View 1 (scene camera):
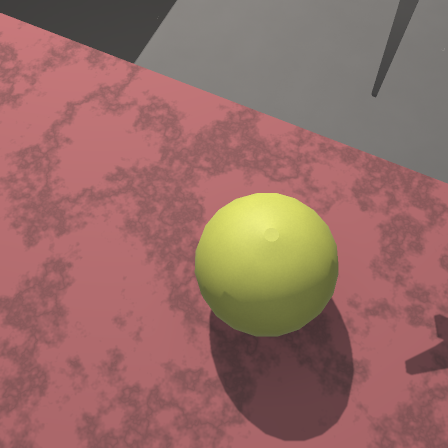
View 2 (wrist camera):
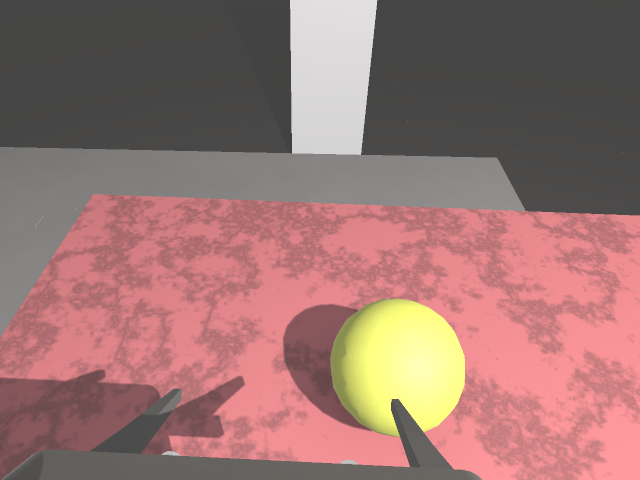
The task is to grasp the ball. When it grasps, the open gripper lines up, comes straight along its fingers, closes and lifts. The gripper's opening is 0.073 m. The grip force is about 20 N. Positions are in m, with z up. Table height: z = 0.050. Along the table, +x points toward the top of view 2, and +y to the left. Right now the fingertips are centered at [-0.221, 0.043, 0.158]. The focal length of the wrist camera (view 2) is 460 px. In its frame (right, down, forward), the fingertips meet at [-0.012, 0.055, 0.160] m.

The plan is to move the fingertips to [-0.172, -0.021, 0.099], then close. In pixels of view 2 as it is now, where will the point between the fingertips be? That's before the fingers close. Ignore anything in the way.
[418, 367]

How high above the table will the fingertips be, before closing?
0.049 m

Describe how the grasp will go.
A finger hits the ball on the way in.
